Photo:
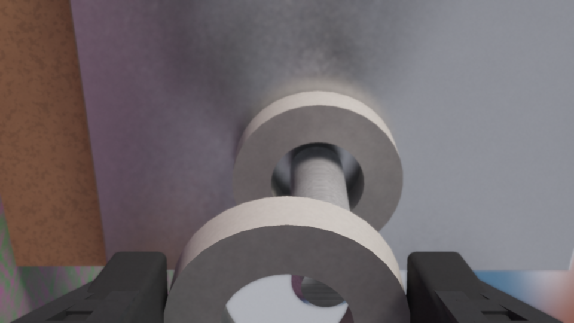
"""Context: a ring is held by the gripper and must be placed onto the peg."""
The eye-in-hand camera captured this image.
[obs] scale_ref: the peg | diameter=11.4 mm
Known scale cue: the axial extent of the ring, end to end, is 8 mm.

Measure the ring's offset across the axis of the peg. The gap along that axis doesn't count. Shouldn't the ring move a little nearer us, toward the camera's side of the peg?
No
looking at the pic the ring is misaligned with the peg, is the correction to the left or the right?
to the right
